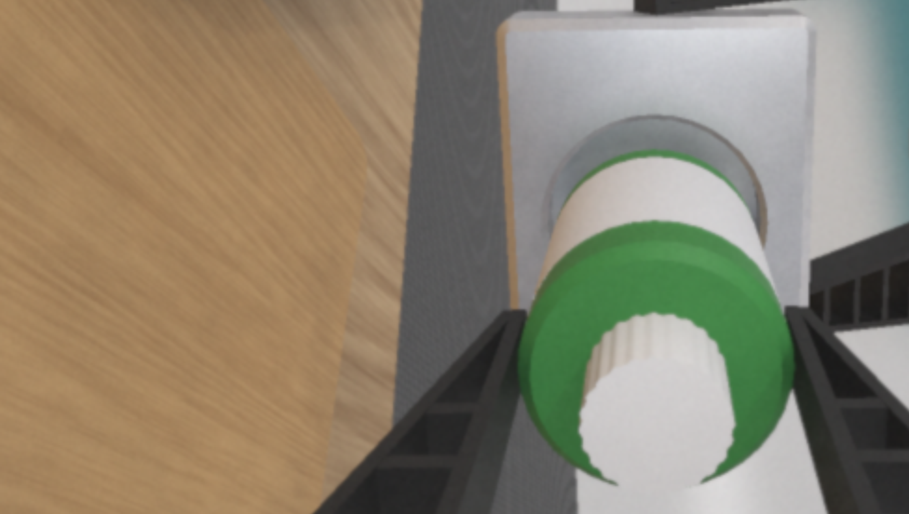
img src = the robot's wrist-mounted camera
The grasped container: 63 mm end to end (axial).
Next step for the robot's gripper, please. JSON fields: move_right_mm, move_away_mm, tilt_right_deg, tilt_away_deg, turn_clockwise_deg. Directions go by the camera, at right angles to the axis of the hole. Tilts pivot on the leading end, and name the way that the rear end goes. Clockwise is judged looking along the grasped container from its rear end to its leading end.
{"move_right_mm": 0.0, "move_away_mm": 0.0, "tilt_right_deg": 0, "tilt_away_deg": 0, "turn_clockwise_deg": 0}

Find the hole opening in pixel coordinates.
(654, 224)

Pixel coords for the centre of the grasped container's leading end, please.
(654, 242)

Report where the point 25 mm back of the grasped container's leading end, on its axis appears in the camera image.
(655, 297)

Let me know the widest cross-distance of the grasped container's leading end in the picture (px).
179

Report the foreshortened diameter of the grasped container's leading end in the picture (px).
167

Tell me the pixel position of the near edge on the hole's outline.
(653, 121)

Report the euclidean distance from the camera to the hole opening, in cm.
18.3 cm

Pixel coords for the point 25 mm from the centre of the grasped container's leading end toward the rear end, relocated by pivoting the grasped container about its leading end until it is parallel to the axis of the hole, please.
(655, 297)

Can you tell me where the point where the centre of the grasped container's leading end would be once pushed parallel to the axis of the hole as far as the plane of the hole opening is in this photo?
(654, 224)

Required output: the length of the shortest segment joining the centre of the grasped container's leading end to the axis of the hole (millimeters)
0
